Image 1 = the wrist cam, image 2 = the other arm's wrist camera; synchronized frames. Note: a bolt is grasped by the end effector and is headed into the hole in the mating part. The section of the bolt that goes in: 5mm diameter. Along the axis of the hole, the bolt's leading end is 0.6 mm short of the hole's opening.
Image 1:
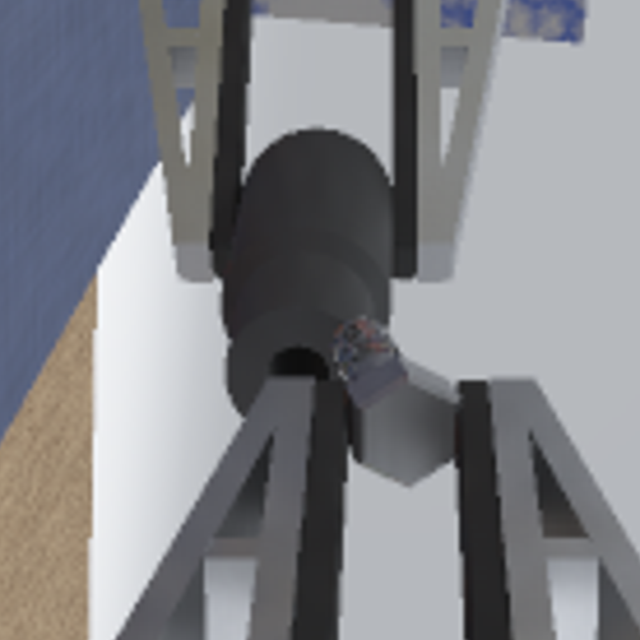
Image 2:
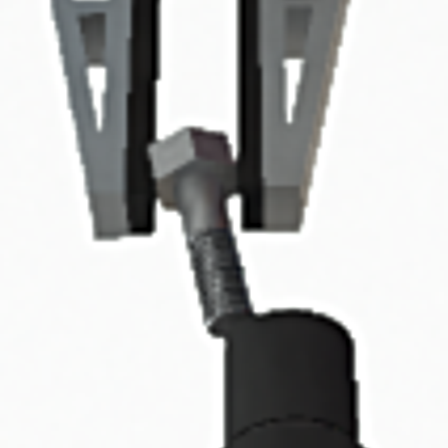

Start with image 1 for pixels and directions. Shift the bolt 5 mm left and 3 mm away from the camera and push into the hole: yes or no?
No. Swing the bolt's tail end 10° left and 7° away from the camera, pivoting on its tip. Then make that move, and slide it straight in.
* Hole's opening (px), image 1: (298, 375)
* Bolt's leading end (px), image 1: (360, 345)
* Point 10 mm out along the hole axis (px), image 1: (292, 429)
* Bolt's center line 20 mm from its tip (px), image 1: (407, 429)
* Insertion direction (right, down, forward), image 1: [0.01, -0.34, 0.94]
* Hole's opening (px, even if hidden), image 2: (289, 350)
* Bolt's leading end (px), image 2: (231, 326)
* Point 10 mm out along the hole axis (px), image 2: (287, 269)
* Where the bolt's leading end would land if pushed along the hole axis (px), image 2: (231, 331)
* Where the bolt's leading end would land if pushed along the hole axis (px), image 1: (360, 342)
